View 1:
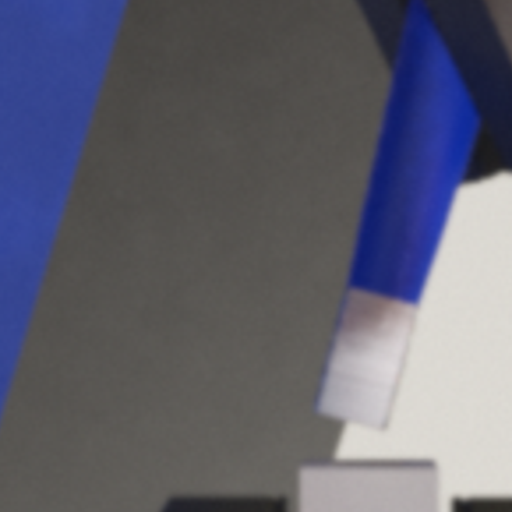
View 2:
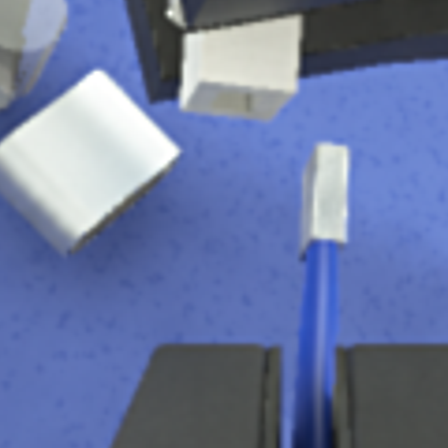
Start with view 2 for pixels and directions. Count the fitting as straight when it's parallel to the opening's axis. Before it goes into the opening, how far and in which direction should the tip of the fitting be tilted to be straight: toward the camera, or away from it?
15.6° toward the camera

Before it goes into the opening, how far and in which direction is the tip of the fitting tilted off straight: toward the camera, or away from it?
15.6° away from the camera

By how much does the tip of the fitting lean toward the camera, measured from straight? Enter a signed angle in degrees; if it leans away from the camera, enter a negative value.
-15.6°

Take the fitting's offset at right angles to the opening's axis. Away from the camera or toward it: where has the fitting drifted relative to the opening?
Away from it

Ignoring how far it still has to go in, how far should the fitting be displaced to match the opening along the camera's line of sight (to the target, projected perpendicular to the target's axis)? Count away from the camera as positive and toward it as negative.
-3.2 mm

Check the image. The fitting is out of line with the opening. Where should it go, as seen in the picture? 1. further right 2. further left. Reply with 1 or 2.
2

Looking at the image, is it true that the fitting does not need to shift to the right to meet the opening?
Yes

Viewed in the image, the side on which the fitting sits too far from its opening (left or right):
Right
